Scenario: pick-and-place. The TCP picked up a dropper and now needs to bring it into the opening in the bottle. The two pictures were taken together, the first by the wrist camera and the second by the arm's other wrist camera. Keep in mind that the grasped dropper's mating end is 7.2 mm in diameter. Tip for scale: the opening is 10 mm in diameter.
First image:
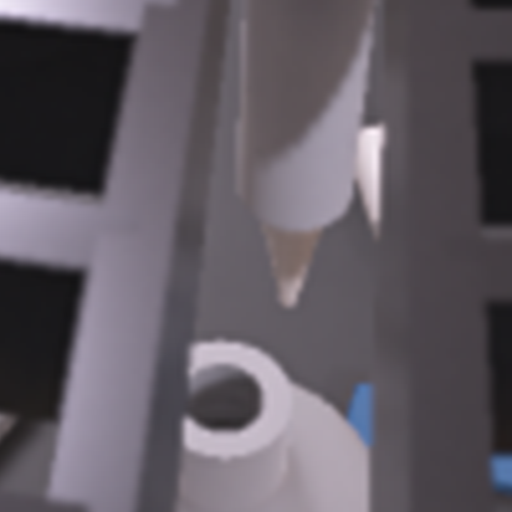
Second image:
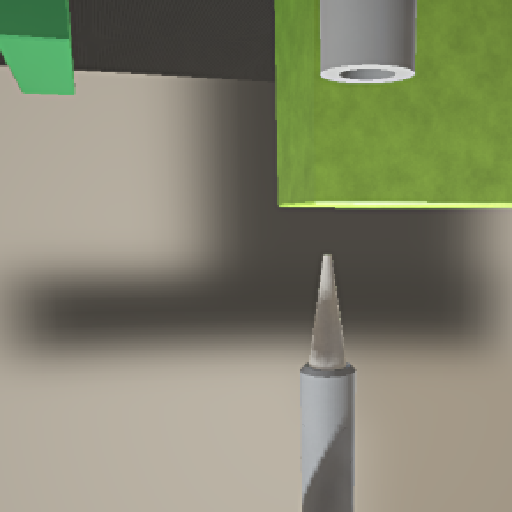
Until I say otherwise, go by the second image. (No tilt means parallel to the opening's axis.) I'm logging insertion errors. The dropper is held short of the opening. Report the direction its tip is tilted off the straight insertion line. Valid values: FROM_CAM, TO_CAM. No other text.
TO_CAM
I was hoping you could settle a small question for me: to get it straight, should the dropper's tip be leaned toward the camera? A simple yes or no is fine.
No
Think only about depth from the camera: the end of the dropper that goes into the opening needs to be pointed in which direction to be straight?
Away from the camera
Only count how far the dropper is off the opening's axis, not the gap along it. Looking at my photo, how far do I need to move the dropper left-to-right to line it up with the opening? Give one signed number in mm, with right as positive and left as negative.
+6.9 mm
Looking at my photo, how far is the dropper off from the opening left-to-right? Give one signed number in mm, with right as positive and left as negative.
-6.9 mm
